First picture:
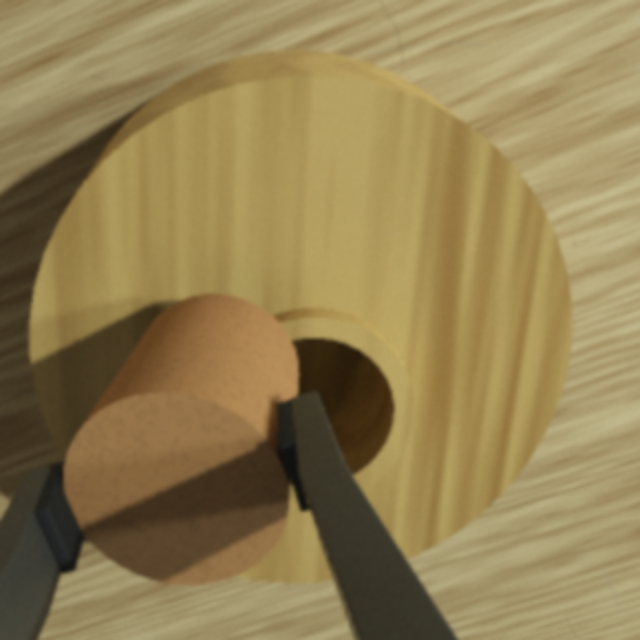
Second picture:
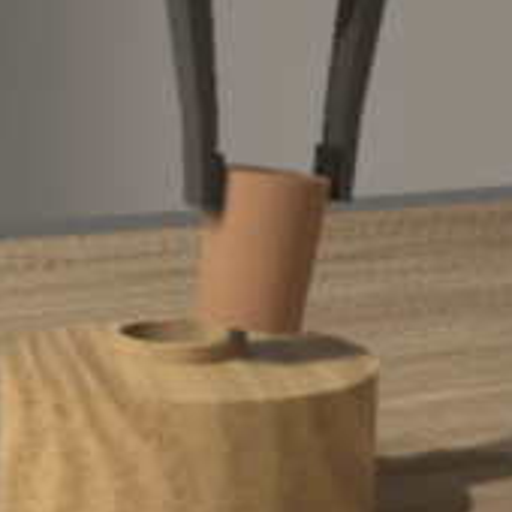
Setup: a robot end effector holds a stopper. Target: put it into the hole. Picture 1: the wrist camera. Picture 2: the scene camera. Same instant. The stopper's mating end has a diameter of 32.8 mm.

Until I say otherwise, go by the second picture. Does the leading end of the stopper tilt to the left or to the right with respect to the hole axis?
left
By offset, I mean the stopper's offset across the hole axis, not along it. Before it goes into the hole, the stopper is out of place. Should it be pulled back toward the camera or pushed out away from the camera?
Pushed out
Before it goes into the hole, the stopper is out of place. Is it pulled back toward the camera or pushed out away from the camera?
Pulled back
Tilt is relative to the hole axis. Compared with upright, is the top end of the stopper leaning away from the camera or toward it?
away
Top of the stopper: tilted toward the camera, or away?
Away
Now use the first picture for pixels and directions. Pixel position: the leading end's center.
[218, 369]
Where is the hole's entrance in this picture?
[311, 415]
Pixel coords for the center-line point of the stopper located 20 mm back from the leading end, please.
[201, 419]
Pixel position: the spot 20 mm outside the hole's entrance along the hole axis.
[319, 462]
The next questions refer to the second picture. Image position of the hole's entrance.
[176, 331]
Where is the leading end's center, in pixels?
[246, 323]
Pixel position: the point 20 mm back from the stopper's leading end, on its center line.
[257, 255]
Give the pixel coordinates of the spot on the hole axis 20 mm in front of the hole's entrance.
[177, 264]
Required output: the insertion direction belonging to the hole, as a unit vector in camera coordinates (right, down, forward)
[0.00, 0.98, 0.20]
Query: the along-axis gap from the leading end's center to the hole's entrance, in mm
4.6
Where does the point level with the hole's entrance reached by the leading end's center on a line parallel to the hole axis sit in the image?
[246, 339]
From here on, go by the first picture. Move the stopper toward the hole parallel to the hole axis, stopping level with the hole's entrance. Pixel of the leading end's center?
[218, 360]
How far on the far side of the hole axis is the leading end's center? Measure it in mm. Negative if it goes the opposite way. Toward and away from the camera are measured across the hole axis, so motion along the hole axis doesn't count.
-13.3
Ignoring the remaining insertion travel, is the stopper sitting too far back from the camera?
No.
